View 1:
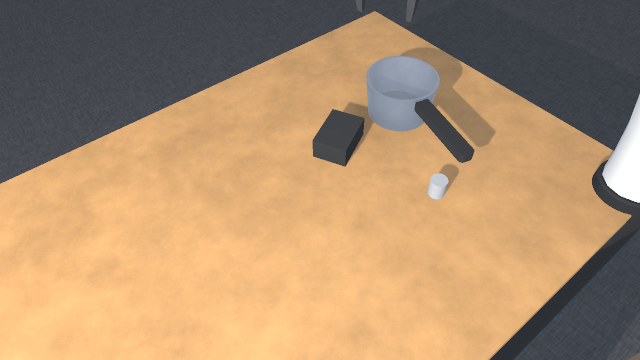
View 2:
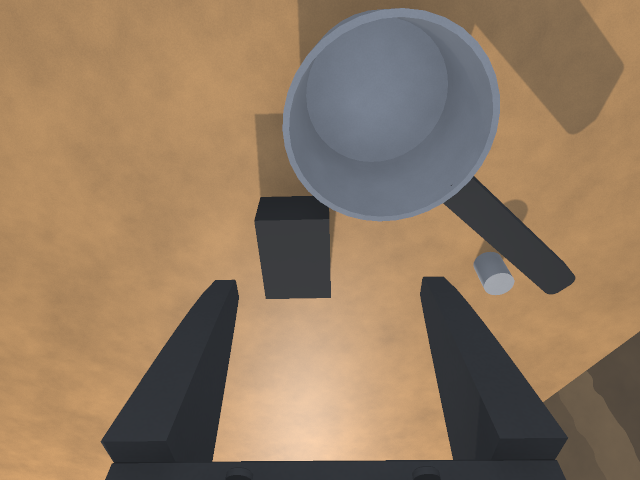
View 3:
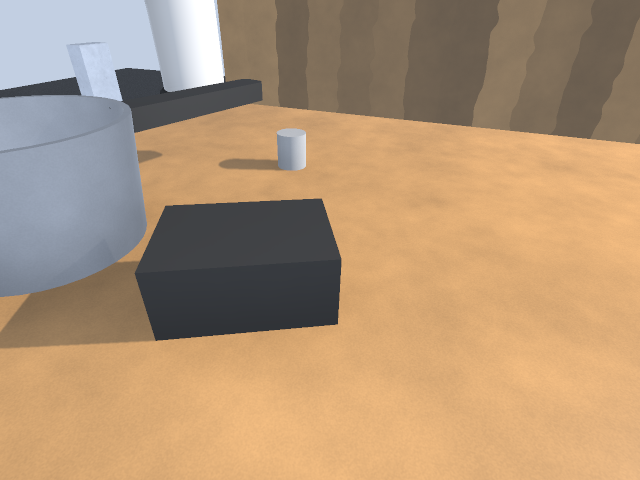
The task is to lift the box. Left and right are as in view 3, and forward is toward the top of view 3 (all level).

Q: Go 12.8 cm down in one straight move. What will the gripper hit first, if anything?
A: Nothing
